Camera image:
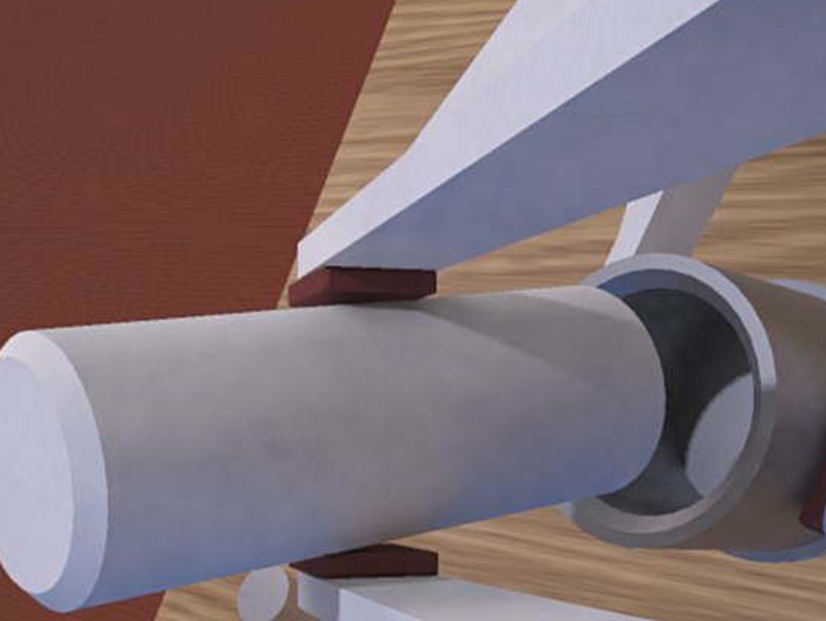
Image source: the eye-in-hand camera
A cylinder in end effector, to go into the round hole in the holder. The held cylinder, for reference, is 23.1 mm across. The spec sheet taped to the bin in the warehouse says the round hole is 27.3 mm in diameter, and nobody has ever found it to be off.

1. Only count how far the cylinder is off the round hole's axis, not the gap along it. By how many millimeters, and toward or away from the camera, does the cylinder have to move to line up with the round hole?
2.3 mm away from the camera.

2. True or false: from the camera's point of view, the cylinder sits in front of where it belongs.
True

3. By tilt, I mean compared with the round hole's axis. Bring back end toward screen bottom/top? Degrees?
Toward screen top, 12.1°

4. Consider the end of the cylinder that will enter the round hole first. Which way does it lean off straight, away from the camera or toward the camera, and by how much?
Toward the camera, 6.0°

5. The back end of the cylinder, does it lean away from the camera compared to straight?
Yes

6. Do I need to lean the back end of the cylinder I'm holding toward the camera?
Yes.
